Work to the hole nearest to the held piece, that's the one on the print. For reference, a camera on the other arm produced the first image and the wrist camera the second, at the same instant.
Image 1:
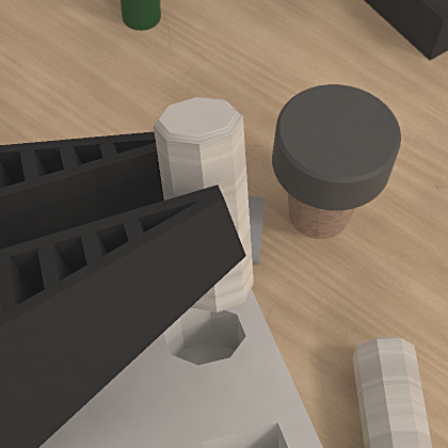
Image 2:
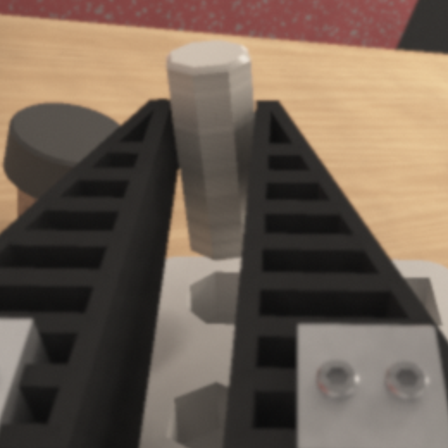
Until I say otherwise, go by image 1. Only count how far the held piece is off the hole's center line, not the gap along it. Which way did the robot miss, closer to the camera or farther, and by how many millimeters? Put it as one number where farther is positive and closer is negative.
+1.0 mm
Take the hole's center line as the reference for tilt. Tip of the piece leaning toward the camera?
Yes
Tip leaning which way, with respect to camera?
Toward the camera.
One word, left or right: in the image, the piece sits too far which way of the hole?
right
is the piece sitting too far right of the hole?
yes
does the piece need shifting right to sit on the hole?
no
